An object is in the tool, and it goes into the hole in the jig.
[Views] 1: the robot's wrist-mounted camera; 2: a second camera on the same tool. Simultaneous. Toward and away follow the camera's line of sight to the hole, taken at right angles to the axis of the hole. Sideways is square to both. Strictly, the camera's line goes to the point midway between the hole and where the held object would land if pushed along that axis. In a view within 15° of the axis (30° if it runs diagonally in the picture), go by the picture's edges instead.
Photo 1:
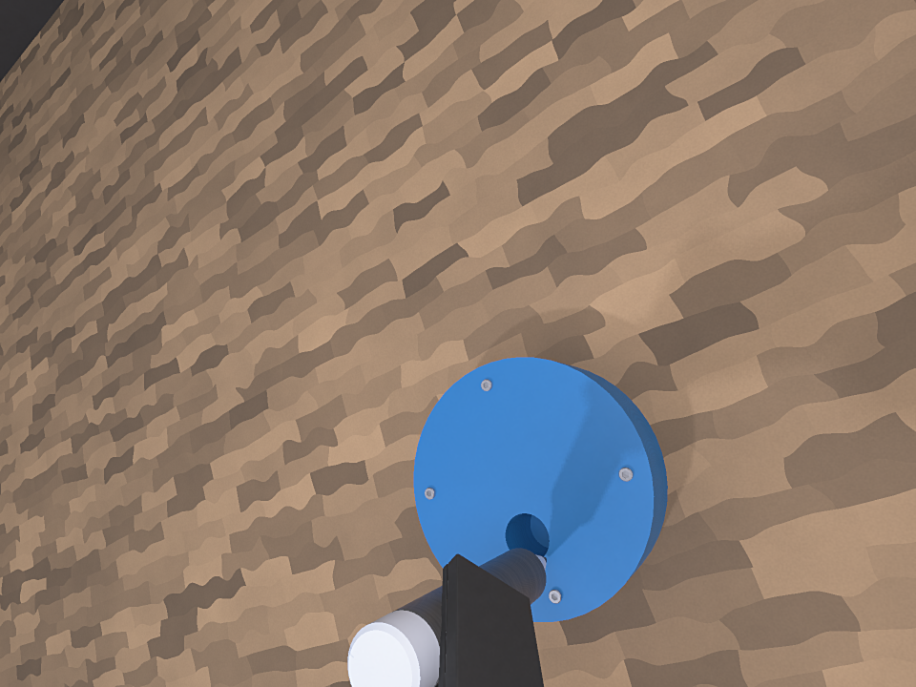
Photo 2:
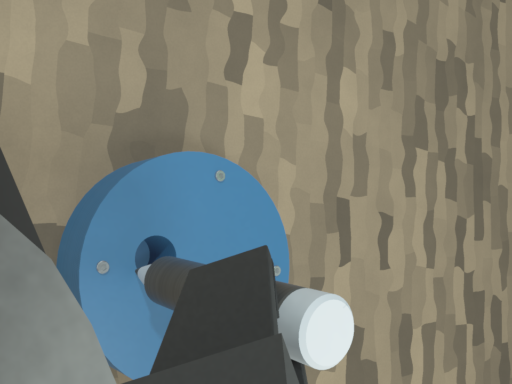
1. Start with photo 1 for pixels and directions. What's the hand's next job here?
Tilt the object's tail end 4° away from the camera, pivoting on its leading end. Move the object 9 mm up in the image and 3 mm away from the camera. Then slide it straight in.
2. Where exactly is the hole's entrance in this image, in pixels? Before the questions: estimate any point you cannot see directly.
(526, 537)
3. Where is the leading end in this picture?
(544, 559)
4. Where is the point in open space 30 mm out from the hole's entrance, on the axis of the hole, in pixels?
(488, 557)
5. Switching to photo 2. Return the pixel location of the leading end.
(137, 271)
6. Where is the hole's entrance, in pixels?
(156, 257)
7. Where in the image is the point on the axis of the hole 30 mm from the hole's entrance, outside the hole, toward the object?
(197, 262)
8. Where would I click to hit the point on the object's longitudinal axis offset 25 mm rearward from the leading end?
(169, 281)
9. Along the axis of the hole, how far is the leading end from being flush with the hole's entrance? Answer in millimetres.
2 mm
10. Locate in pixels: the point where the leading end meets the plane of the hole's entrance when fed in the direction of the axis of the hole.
(134, 270)
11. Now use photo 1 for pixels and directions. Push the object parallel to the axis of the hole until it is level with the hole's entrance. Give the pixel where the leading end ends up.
(546, 558)
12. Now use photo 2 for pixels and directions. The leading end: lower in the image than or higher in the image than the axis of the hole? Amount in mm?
5 mm lower
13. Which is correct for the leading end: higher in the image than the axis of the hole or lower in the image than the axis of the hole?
lower
